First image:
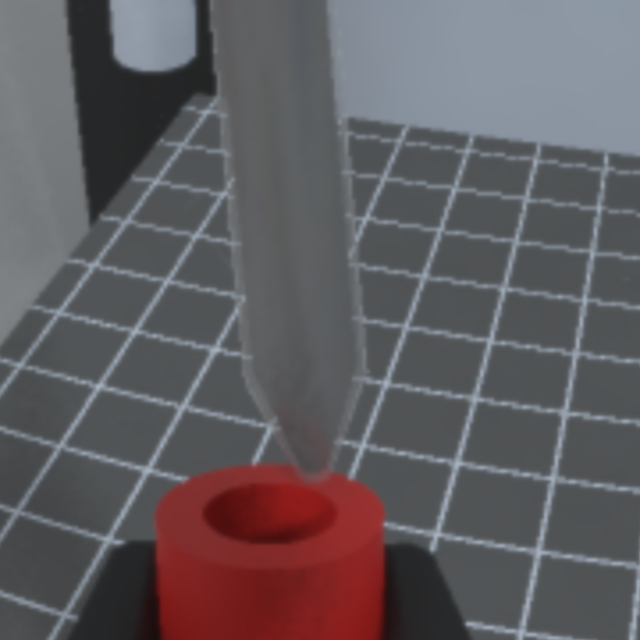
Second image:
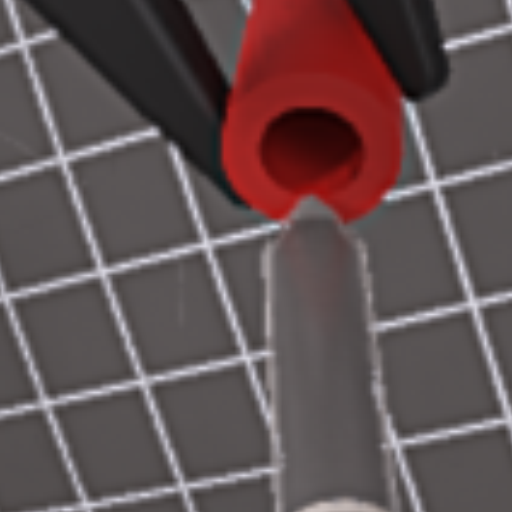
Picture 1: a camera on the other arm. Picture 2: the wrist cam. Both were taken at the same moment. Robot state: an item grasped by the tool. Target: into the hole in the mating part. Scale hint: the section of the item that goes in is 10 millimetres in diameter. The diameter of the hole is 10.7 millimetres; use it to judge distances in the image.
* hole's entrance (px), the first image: [269, 512]
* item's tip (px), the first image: [315, 476]
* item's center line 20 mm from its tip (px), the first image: [294, 246]
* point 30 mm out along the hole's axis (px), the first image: [266, 150]
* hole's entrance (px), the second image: [311, 152]
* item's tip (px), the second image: [310, 206]
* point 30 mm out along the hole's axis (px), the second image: [288, 340]
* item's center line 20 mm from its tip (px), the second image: [320, 329]
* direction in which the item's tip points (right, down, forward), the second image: [-0.12, -0.52, 0.84]
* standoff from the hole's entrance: 1.1 mm
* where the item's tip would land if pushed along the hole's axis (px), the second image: [311, 200]
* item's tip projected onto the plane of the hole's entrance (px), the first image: [315, 488]
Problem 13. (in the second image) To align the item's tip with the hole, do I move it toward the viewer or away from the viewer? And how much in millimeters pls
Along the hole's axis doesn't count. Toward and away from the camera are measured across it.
5.7 mm toward
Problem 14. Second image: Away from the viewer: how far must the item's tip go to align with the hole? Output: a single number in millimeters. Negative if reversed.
-5.7
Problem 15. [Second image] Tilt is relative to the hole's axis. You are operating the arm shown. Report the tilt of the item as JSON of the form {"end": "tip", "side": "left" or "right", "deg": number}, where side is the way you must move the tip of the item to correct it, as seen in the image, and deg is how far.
{"end": "tip", "side": "right", "deg": 6}
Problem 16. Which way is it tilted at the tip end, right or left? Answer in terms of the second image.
left
